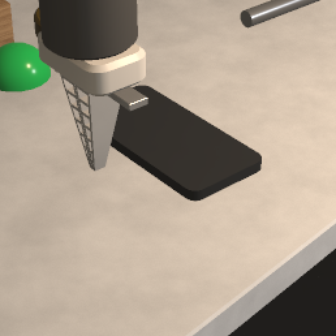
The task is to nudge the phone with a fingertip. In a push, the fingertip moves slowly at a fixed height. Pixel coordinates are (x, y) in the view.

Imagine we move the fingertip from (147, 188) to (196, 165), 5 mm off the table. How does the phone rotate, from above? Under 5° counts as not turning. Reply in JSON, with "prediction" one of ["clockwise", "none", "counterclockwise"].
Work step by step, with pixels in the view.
In the view, it goes mostly right.
The center of mass is at (166, 138).
The push's line passes below the center of mass.
Pushing right, below the center of mass, turns it counterclockwise.
Answer: {"prediction": "counterclockwise"}
